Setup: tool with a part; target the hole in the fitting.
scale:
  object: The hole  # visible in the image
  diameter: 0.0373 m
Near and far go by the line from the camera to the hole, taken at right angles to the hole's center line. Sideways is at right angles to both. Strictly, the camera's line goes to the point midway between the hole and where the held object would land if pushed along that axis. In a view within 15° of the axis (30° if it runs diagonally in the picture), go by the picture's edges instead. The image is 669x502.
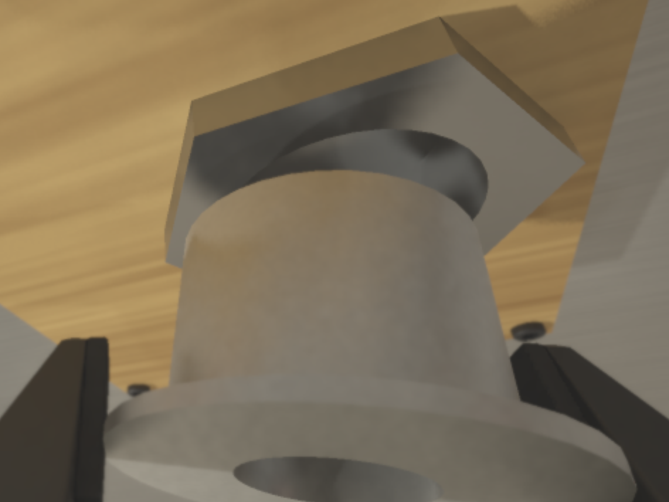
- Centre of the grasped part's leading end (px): [321, 261]
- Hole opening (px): [349, 218]
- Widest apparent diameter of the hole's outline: 269 px
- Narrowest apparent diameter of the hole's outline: 143 px
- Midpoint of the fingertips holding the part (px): [307, 354]
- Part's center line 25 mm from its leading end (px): [331, 464]
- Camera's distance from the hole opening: 9.0 cm
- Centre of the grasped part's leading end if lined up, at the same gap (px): [366, 284]
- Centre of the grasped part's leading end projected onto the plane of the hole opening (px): [307, 194]

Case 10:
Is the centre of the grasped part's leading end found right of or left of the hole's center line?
Left

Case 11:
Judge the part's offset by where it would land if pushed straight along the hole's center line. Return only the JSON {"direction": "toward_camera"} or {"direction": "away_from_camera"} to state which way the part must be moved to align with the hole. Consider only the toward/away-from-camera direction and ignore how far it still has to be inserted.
{"direction": "away_from_camera"}
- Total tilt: 8°
